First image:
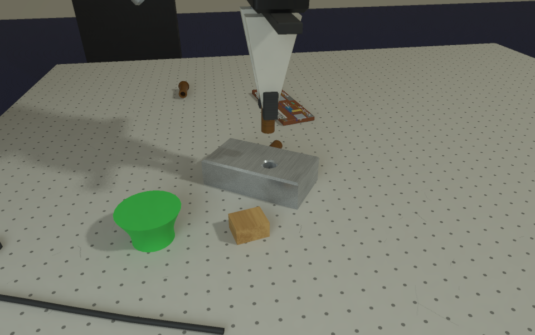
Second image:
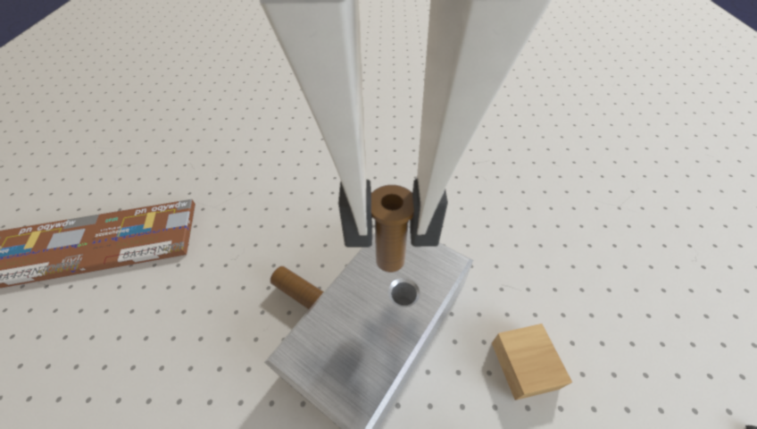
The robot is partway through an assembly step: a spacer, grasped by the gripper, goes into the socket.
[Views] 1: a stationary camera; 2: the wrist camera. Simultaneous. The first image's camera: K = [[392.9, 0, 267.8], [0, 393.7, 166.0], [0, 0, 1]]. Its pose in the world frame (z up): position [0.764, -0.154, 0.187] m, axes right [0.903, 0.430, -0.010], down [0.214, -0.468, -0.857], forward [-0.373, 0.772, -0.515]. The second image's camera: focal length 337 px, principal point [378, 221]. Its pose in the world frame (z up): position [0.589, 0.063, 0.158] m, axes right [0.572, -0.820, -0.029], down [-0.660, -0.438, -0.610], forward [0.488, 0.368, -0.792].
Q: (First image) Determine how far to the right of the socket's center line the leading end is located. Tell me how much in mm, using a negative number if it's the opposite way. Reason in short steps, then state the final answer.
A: Leading end at [267, 130], socket at [269, 164]
Gap along the axis ≈ 27.2 mm
Pushed straight in, it lands at [268, 160]
Its miss has a component of 1.2 px to the left
Scale that way ≈ 1.22 px/mm
Offset = 1.2 / 1.22 = 1.0 mm
So: -1.0
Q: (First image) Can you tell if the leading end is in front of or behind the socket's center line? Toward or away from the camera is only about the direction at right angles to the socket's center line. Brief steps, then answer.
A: The first image: leading end at [267, 130], socket at [269, 164]
The second image: leading end at [390, 259], socket at [404, 292]
Let g be the gap along the axis, d the offset away from the first image's camera, and s the offset to the right in the first image
s ≈ -0.9 mm
In the first image it looks 26.3 mm out along the axis: 0.86 g + 0.51 d = 26.3
In the second image it looks -5.8 mm across the axis (right is positive): -1.0 d + 0.05 s = -5.8
Solving: g = 27.2 mm, d = 5.8 mm
So: Behind
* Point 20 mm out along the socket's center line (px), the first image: [269, 142]
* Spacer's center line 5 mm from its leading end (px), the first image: [267, 125]
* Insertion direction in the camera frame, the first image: [0.01, 0.86, 0.51]
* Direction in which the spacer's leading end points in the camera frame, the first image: [-0.02, 0.85, 0.53]
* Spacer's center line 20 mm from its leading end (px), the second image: [391, 225]
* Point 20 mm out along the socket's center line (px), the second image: [405, 269]
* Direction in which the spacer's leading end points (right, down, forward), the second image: [0.01, 0.63, 0.78]
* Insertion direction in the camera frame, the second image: [0.03, 0.61, 0.79]
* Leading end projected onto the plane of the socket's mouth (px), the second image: [390, 292]
